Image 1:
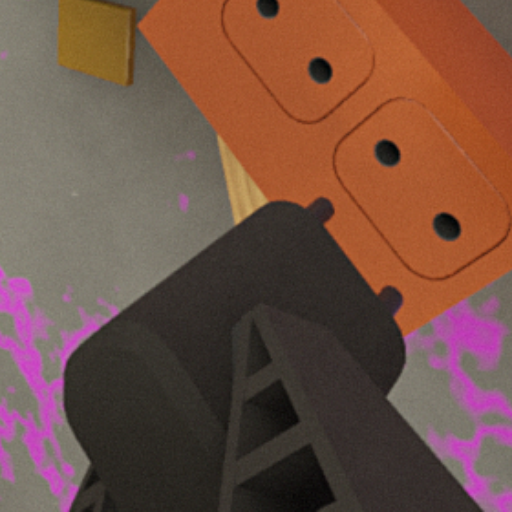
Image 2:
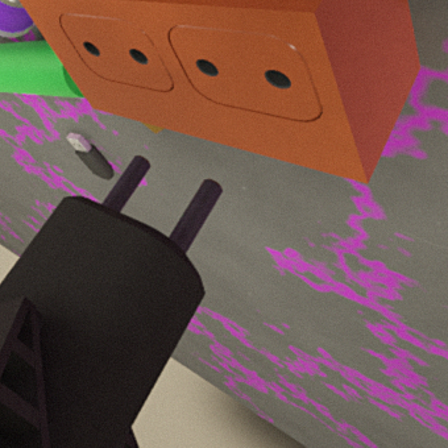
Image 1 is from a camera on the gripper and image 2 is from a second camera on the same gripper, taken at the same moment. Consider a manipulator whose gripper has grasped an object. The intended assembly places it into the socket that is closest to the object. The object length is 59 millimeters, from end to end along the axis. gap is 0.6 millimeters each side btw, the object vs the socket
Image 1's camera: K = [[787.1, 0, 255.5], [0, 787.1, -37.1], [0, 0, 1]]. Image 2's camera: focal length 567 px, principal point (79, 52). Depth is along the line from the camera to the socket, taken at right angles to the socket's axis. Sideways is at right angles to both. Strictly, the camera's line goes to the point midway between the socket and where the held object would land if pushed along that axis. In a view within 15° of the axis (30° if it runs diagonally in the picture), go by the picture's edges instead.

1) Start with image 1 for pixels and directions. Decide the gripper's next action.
It's lined up and straight, so guide it straight in.
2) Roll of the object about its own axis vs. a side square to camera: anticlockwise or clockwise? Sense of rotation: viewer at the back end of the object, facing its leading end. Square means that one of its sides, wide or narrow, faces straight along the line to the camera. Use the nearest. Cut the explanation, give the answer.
clockwise
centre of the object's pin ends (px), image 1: (358, 250)
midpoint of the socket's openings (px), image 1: (416, 189)
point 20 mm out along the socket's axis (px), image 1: (379, 228)
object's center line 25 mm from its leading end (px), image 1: (291, 321)
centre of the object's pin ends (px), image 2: (177, 171)
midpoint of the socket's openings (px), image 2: (240, 73)
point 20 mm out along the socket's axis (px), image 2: (199, 137)
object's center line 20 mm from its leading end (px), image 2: (126, 249)
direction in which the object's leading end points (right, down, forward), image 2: [0.58, -0.70, 0.42]
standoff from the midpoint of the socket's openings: 29.8 mm
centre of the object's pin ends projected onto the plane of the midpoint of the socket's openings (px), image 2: (240, 73)
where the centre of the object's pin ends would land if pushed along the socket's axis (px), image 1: (416, 189)
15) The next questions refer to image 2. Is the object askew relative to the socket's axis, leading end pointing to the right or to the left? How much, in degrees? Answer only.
0 degrees
